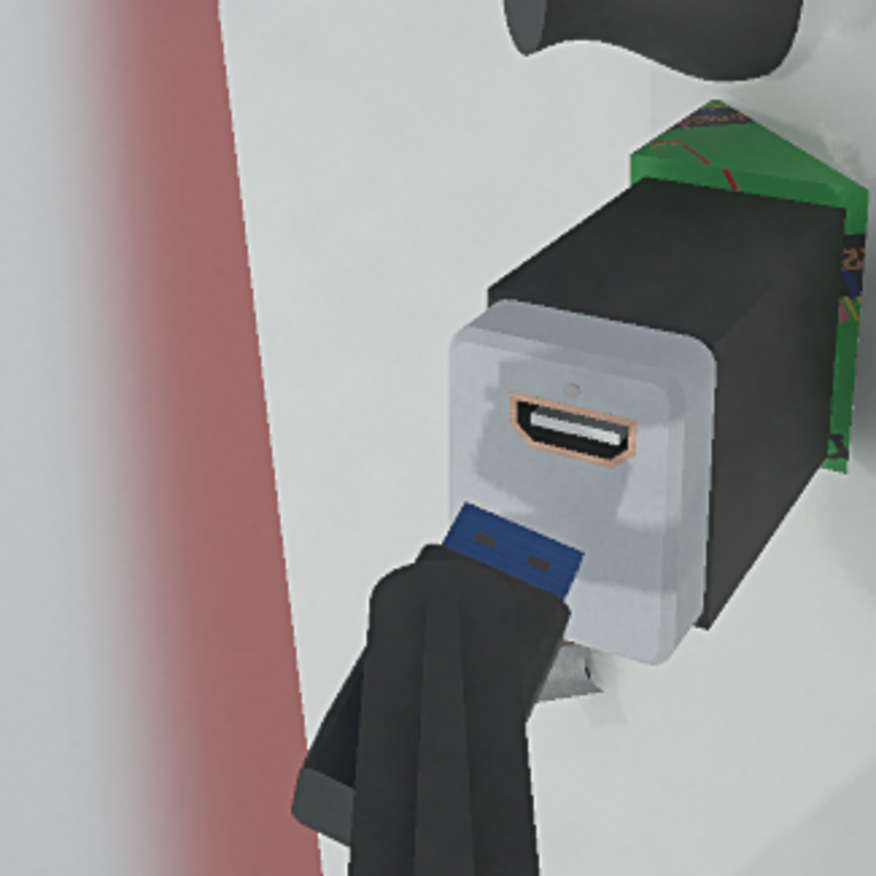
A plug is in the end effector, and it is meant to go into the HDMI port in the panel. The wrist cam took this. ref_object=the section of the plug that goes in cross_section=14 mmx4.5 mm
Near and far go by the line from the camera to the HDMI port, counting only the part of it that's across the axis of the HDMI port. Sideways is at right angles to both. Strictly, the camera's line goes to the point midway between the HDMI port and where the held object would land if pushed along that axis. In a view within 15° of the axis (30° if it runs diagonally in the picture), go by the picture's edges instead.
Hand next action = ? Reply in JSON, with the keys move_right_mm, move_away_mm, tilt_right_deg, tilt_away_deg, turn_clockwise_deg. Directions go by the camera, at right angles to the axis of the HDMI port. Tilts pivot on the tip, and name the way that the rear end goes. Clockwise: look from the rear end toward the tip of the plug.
{"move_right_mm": -4.5, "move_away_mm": -2.7, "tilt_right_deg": -12, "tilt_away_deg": -7, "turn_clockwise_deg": -16}
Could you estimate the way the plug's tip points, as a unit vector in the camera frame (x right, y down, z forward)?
[0.38, -0.46, 0.80]
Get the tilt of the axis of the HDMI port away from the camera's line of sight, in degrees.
35 degrees
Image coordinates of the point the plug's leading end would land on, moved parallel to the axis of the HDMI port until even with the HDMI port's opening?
(585, 472)
